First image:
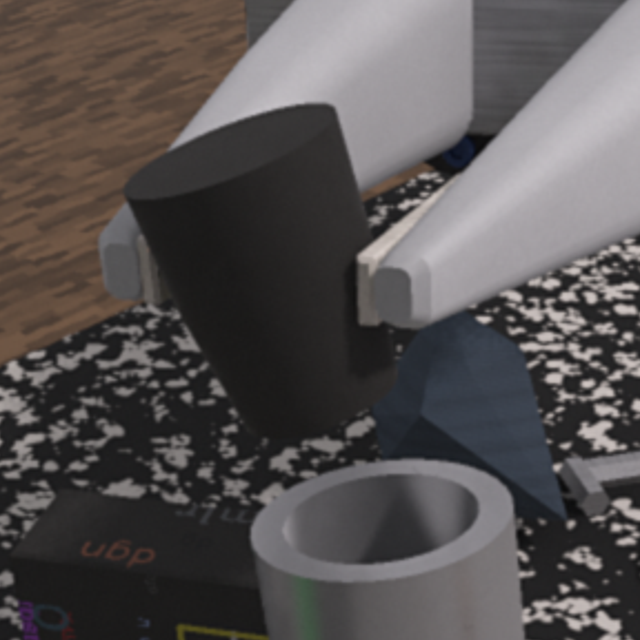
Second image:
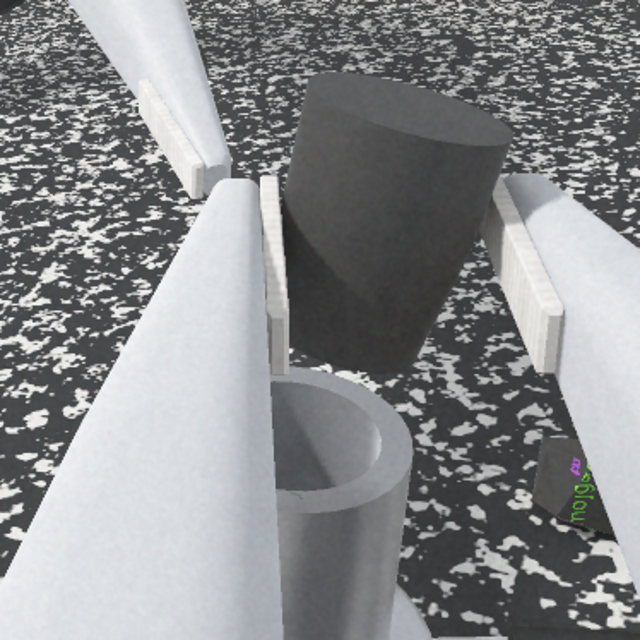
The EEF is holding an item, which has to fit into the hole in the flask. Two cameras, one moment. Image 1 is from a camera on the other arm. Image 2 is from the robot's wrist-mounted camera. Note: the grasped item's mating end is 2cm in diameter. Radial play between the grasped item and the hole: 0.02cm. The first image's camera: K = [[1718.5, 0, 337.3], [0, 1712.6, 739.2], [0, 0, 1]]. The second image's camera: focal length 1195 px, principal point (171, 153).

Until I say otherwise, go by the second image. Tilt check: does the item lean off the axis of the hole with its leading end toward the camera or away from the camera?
Toward
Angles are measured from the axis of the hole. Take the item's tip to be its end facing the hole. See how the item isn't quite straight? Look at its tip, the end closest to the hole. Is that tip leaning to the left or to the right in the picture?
Left
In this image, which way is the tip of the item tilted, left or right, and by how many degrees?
Left, 10 degrees
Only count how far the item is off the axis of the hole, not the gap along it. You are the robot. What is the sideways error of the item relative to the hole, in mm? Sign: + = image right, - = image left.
+4.9 mm
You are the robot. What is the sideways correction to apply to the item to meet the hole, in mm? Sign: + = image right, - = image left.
-4.9 mm
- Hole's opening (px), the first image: (380, 517)
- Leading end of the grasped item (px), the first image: (321, 398)
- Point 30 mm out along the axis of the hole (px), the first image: (343, 232)
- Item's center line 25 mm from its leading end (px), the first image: (232, 160)
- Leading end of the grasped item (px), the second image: (342, 333)
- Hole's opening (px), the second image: (289, 432)
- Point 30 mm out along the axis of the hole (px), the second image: (308, 187)
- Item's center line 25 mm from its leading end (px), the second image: (406, 116)
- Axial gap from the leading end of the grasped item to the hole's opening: 13.0 mm
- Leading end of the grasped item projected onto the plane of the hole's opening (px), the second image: (332, 434)
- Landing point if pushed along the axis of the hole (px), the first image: (338, 513)
